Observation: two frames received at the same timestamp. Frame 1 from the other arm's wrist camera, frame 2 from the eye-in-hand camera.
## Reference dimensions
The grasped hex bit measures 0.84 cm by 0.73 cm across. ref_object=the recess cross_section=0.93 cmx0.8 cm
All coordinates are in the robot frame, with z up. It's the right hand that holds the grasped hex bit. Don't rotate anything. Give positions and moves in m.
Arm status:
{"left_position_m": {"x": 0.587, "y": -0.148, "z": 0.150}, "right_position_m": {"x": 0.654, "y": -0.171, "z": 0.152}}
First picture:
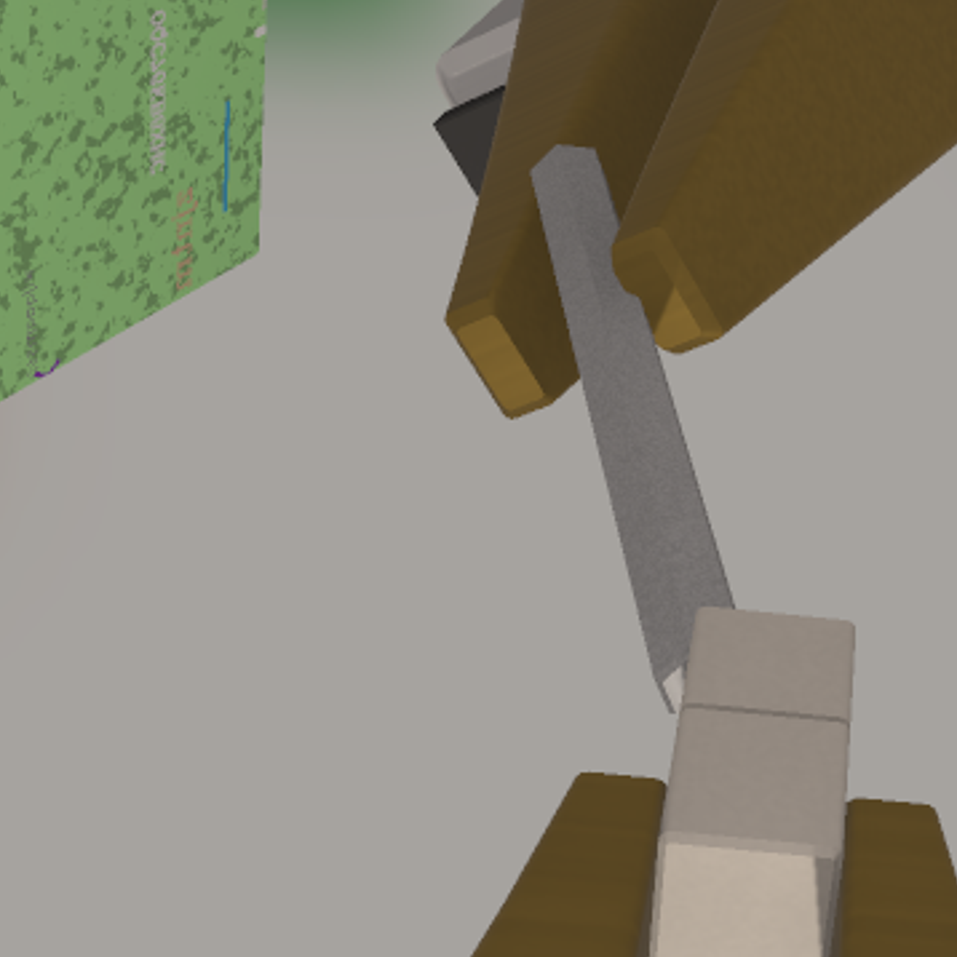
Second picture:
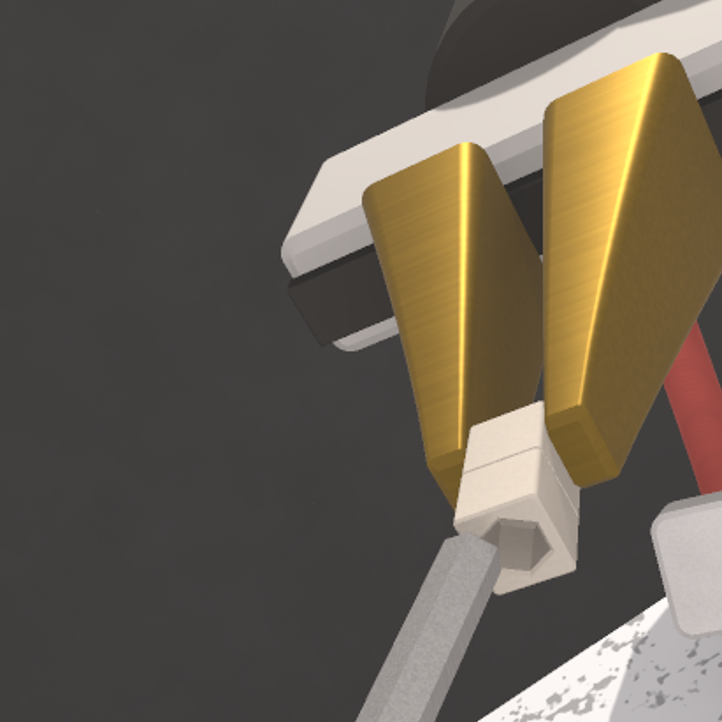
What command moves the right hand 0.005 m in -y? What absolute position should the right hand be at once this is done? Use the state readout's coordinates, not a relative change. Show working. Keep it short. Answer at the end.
Now at {"x": 0.654, "y": -0.171, "z": 0.152}
Move by {"x": 0.000, "y": -0.005, "z": 0.000}
x: 0.654 + 0.000 = 0.654
y: -0.171 - 0.005 = -0.176
z: 0.152 + 0.000 = 0.152
Answer: {"x": 0.654, "y": -0.176, "z": 0.152}
